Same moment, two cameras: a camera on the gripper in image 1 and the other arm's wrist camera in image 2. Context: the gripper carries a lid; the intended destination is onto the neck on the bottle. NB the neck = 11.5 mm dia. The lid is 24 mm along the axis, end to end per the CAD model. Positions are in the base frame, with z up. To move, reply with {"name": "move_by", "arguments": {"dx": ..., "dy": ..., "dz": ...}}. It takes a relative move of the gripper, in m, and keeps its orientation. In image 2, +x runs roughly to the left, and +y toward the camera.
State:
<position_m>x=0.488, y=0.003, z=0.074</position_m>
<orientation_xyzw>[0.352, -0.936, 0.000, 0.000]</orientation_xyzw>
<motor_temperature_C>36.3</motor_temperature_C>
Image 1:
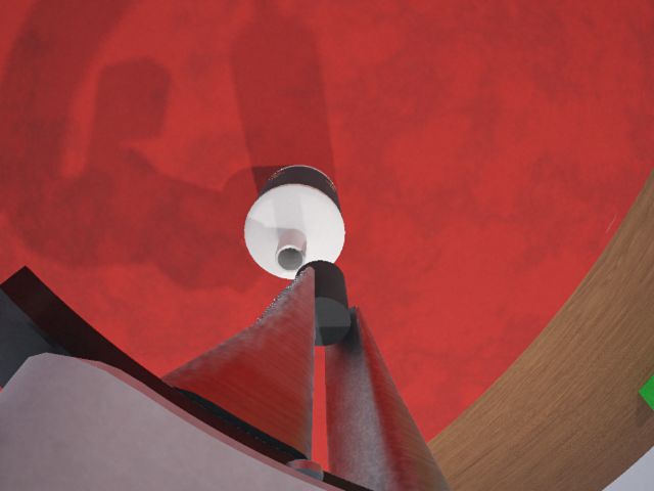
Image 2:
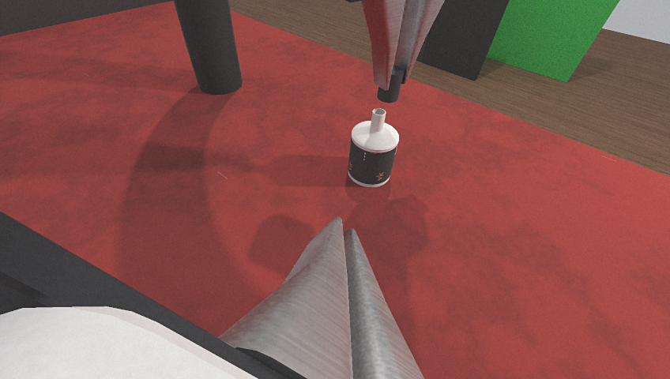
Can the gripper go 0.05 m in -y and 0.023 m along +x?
{"name": "move_by", "arguments": {"dx": 0.023, "dy": -0.050, "dz": 0.000}}
